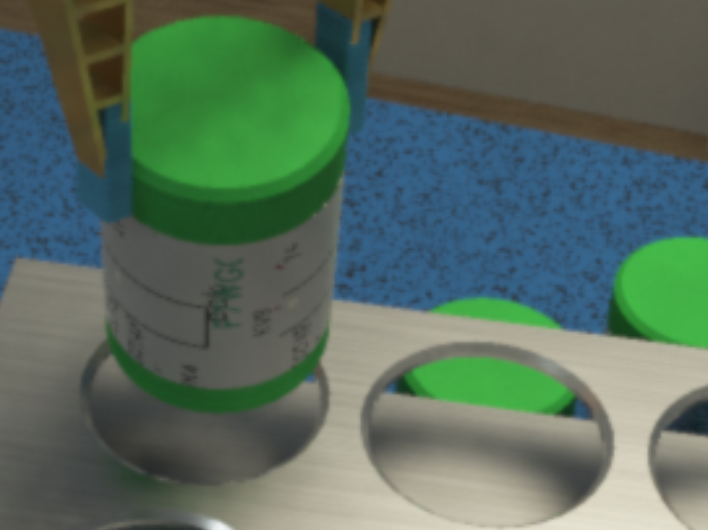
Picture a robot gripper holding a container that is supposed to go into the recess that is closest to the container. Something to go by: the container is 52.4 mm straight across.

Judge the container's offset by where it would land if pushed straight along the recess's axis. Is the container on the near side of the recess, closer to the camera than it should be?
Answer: No

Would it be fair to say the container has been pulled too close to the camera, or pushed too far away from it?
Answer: pushed

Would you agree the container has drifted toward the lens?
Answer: No

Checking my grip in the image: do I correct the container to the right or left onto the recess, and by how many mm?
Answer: Left, 2.7 mm

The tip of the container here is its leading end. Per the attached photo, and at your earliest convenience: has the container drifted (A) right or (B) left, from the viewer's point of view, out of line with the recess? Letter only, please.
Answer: A

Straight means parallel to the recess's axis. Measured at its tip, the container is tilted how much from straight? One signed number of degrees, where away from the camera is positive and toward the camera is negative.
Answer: +9°

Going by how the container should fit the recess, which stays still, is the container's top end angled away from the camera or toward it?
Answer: The top end is angled 9 degrees toward the camera.

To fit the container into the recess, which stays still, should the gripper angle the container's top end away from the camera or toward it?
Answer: Angle the top end 9 degrees away from the camera.
